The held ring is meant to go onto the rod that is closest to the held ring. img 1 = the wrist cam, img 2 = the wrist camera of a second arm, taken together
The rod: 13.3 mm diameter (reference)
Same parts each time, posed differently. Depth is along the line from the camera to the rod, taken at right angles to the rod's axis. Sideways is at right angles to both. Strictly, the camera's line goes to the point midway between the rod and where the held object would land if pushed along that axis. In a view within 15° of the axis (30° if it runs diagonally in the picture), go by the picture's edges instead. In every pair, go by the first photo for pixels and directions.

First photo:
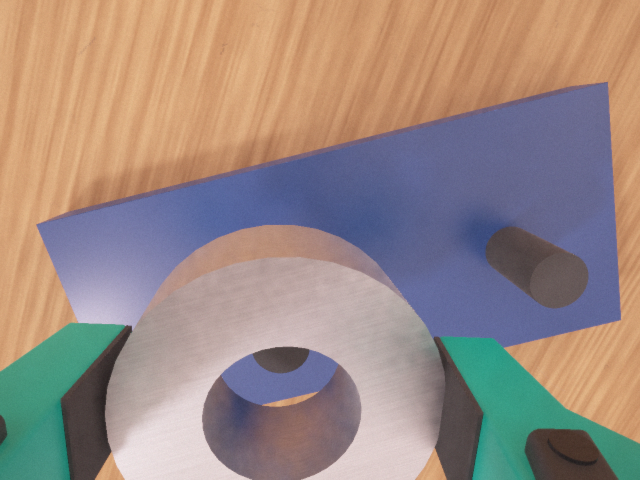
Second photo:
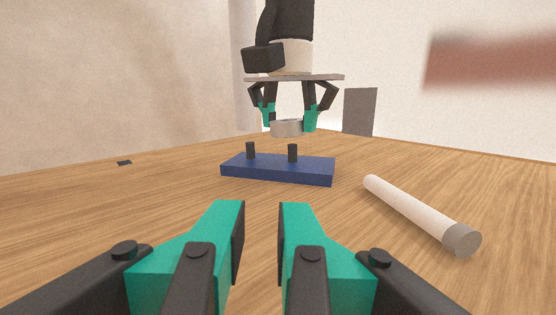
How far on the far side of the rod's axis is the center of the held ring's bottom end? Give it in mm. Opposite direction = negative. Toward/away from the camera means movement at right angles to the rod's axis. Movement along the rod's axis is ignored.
-7.8

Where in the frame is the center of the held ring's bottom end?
(279, 352)

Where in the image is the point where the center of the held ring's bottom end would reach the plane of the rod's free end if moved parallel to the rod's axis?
(282, 316)

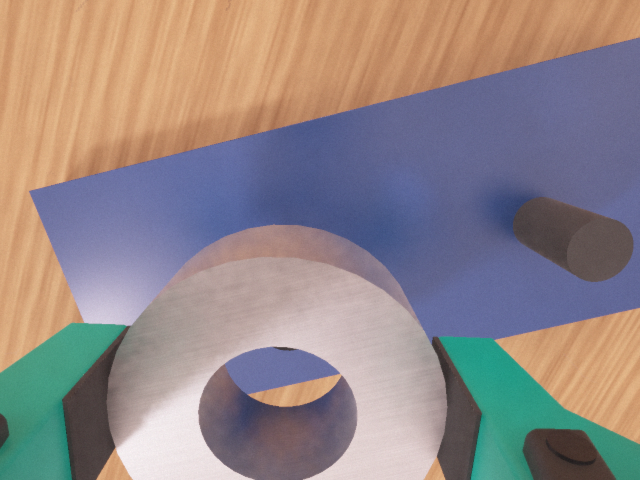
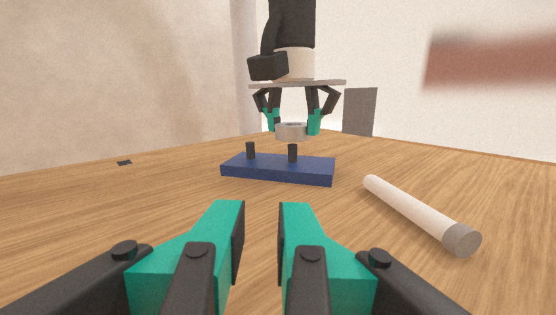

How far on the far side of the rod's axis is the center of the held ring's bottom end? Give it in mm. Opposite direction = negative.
+1.9

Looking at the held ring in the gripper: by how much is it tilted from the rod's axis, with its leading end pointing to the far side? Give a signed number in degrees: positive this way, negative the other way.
0

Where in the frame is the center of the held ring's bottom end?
(285, 352)

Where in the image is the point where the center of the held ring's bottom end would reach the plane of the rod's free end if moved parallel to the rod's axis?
(287, 330)

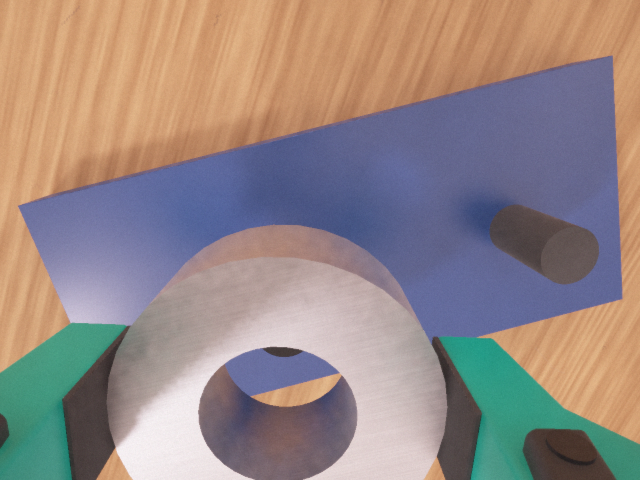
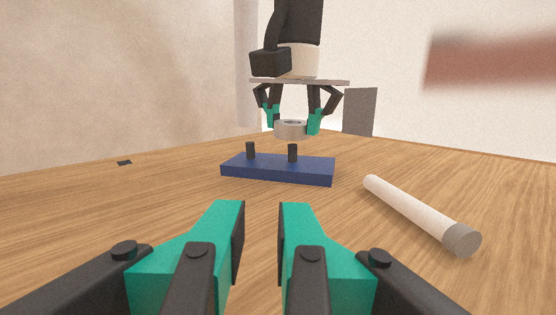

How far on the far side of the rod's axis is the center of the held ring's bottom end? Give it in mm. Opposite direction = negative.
-1.8

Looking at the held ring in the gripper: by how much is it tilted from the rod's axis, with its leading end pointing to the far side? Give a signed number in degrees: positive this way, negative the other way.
0

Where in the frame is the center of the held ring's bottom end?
(285, 352)

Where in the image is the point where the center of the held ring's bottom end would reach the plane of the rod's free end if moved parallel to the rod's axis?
(284, 322)

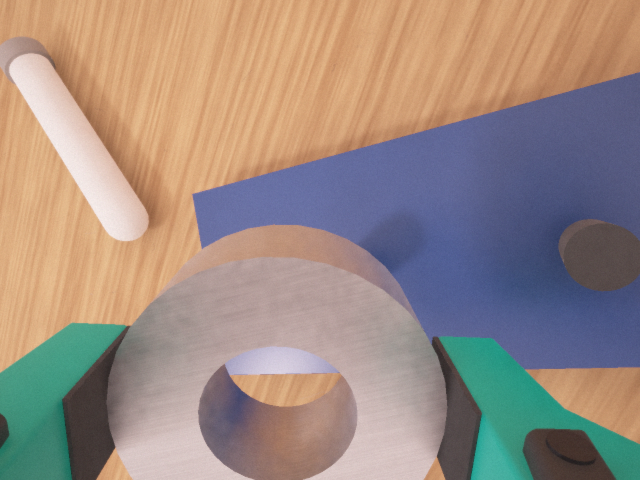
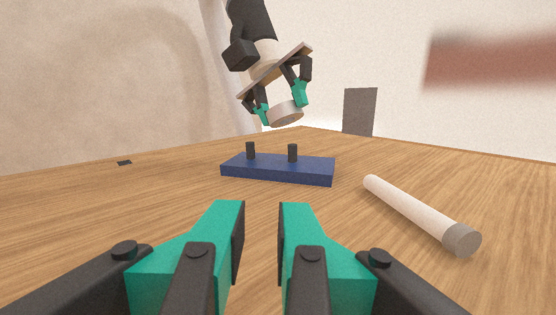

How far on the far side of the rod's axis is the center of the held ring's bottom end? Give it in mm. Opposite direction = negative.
-6.4

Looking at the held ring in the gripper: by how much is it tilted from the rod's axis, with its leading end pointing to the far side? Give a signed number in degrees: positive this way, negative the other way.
+19

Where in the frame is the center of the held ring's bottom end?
(285, 352)

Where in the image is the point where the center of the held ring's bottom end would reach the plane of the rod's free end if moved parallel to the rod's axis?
(349, 314)

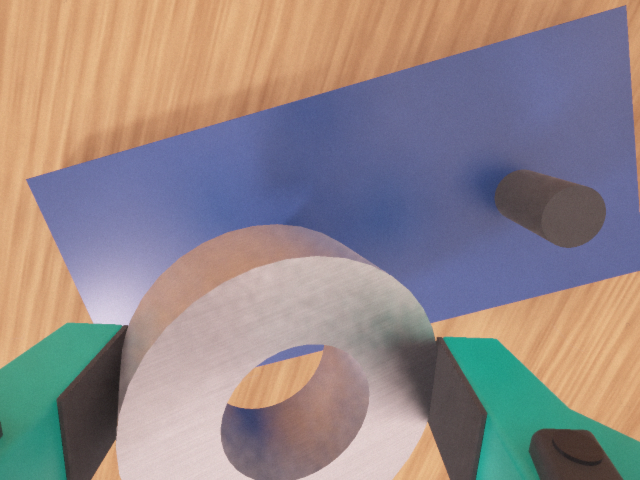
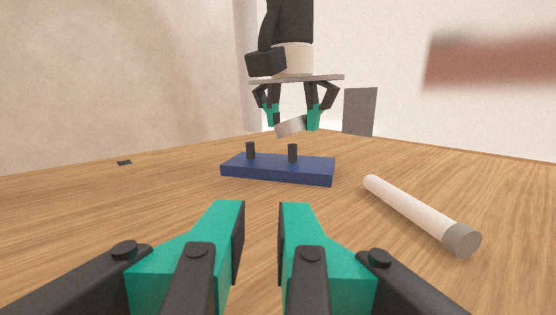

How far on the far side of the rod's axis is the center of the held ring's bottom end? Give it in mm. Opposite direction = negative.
+5.2

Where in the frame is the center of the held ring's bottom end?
(266, 353)

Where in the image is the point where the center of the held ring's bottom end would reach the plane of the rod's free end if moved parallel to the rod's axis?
(273, 316)

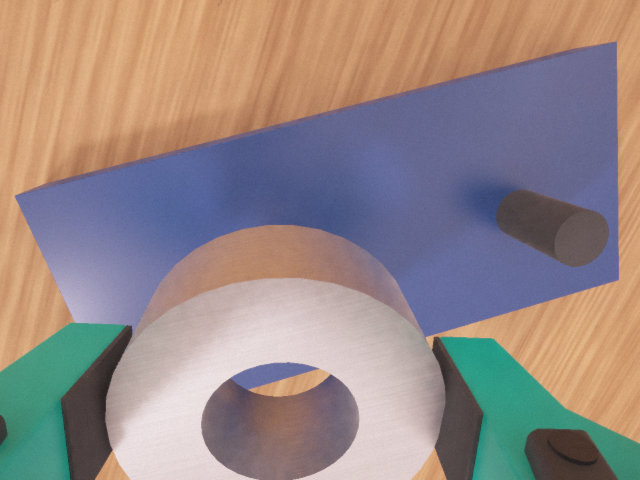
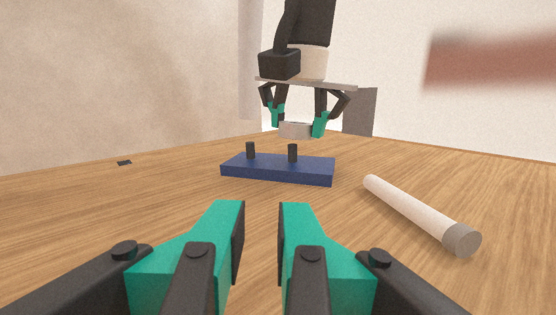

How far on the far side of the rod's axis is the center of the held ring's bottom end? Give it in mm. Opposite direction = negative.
-1.2

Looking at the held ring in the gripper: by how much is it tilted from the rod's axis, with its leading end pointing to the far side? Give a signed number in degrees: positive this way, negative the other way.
-5

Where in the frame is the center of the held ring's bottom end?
(280, 347)

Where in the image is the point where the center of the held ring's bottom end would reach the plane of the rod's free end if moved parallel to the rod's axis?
(277, 319)
